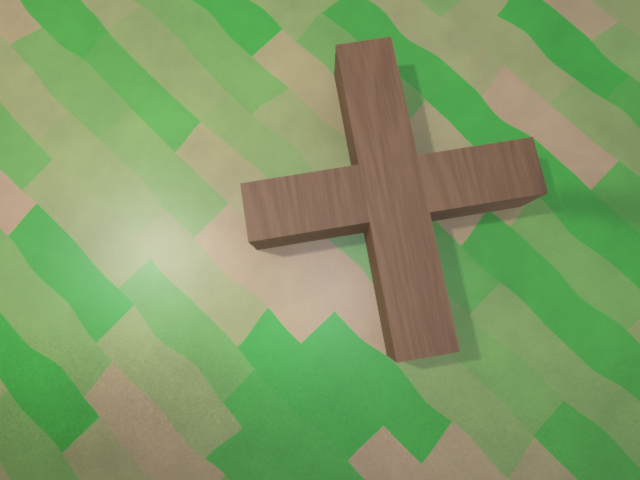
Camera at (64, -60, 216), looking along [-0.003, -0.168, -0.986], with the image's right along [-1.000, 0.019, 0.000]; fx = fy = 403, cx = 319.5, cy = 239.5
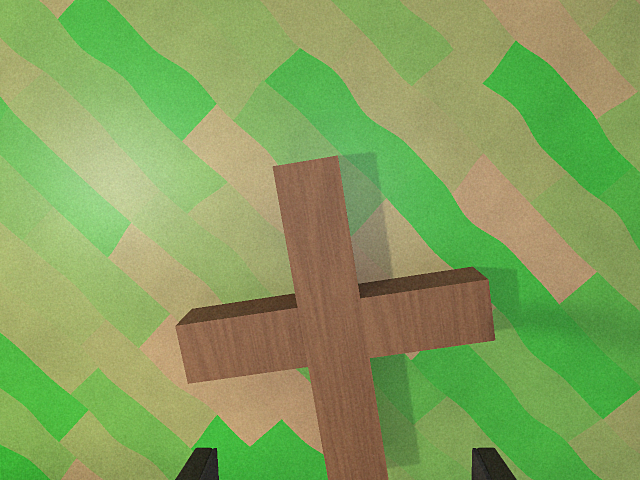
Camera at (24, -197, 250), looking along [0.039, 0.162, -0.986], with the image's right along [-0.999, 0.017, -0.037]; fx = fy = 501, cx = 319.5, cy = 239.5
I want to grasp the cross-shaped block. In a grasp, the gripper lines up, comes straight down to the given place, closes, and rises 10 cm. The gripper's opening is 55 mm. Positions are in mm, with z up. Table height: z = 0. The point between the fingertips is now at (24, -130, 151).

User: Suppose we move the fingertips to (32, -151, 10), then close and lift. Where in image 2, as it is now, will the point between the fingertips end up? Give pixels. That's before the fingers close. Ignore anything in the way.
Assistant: (324, 254)

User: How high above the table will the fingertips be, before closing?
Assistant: 10 mm

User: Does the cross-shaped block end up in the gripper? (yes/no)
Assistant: yes
